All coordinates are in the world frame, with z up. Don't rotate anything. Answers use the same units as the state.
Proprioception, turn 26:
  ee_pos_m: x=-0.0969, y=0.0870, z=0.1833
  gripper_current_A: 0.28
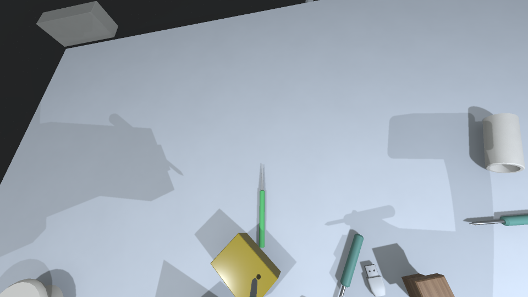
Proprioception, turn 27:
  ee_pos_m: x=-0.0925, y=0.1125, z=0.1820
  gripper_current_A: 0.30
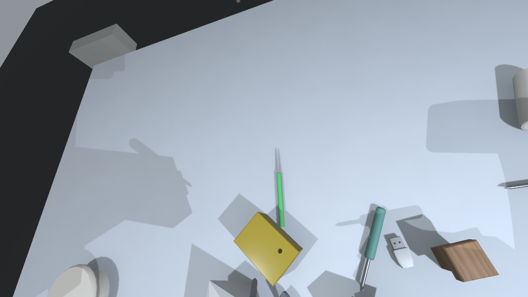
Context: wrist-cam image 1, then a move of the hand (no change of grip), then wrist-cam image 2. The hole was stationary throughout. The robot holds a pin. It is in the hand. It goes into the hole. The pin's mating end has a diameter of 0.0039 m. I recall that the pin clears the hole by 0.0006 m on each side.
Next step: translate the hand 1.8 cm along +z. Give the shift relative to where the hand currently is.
x=0.0000, y=0.0000, z=0.0180
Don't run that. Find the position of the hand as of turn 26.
x=-0.0969, y=0.0870, z=0.1833
